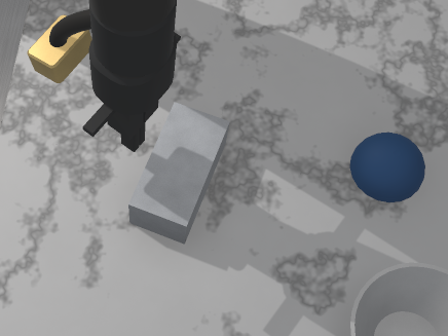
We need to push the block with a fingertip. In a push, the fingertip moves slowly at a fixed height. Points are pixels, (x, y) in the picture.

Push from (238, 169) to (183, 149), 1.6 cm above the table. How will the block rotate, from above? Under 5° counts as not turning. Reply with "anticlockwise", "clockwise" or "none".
anticlockwise
